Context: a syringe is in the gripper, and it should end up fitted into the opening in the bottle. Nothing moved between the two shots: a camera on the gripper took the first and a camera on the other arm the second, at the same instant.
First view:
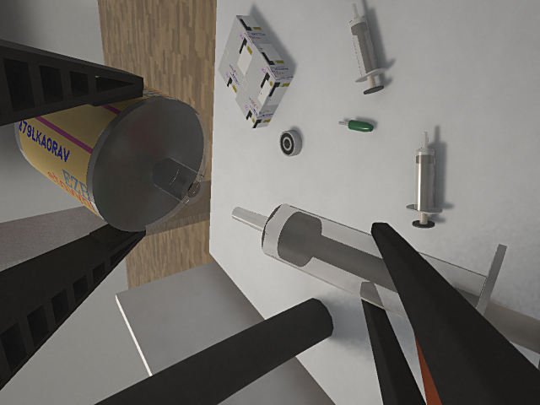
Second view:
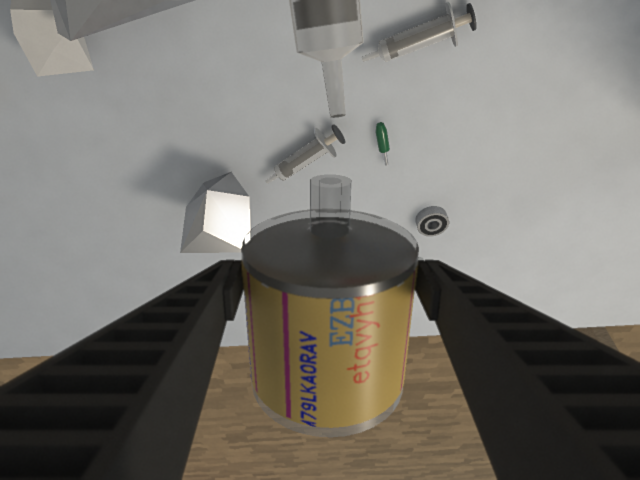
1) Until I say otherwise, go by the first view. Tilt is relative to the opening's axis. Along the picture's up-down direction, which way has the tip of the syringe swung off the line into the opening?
Downward

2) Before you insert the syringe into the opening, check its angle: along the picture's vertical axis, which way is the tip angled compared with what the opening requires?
Down

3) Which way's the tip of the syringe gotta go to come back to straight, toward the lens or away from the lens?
Toward

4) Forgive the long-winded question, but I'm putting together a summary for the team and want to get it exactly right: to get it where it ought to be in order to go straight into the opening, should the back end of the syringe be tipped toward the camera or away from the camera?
Away

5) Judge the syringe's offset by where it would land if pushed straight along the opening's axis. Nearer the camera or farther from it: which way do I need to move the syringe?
Nearer the camera.

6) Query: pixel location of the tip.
(235, 212)

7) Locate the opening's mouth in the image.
(194, 189)

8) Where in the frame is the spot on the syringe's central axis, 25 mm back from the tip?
(300, 239)

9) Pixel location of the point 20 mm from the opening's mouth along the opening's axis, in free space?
(237, 215)

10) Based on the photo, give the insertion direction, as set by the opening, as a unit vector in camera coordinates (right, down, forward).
[-0.78, -0.42, 0.46]

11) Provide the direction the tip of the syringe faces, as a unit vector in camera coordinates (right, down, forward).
[-0.80, -0.29, 0.53]

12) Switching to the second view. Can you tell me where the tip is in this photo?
(337, 115)

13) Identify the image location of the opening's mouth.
(330, 180)

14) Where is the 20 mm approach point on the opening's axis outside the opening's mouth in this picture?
(332, 106)

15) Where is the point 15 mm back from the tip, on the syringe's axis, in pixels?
(330, 55)

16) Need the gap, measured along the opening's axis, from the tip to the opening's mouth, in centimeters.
1.7

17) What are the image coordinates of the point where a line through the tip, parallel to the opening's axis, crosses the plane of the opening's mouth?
(336, 177)

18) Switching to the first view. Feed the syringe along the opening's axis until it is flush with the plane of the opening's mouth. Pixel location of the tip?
(199, 191)
